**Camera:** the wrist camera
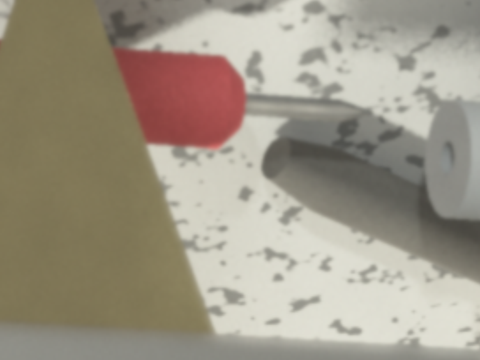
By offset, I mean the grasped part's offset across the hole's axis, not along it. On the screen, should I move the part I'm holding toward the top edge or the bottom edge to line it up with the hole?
bottom

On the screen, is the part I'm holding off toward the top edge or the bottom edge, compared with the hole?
top

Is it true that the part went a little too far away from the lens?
Yes

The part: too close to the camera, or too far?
Too far

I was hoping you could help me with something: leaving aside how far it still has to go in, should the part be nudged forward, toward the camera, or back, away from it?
forward
